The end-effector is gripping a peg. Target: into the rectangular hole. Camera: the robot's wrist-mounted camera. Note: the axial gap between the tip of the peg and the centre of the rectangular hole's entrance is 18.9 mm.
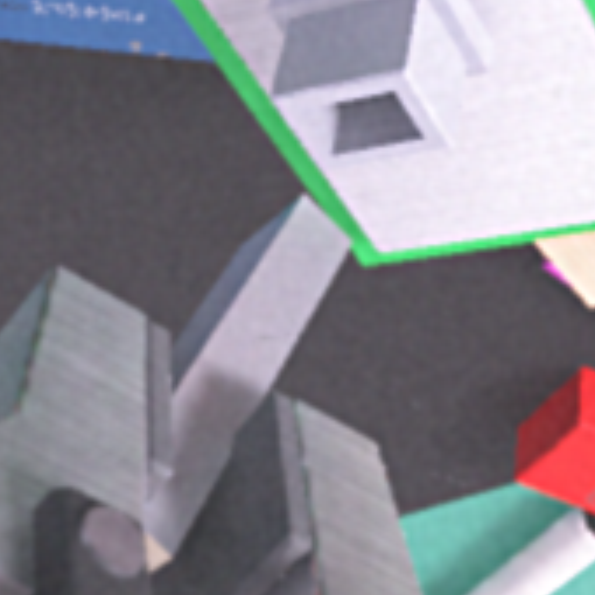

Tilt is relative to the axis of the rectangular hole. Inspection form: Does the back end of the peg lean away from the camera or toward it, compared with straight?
The back end leans 17° toward the camera.

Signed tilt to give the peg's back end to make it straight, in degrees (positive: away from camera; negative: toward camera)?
+17°

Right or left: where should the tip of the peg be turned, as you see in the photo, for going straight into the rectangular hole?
left

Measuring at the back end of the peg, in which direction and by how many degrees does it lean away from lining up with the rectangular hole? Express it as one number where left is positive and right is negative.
+12°

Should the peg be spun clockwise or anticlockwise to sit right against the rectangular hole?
clockwise

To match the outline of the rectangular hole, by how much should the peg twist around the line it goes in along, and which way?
Clockwise, 26°.

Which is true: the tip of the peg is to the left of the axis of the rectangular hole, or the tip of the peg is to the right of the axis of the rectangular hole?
left

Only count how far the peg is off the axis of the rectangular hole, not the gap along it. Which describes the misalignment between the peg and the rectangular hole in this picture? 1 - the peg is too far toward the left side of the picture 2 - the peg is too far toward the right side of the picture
1

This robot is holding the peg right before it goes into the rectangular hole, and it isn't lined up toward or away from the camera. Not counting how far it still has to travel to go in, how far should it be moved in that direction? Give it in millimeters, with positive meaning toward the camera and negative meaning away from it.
-1.8 mm

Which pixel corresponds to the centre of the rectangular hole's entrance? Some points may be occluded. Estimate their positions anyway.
(361, 124)

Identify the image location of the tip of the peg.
(296, 243)

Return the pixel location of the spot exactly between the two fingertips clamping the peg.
(145, 446)

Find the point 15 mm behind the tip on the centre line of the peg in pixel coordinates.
(241, 330)

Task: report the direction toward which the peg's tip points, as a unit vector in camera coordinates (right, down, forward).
[0.40, -0.37, 0.83]

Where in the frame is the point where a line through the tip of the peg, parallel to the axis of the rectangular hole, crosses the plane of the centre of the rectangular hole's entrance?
(326, 105)

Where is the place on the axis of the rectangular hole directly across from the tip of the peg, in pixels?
(334, 263)
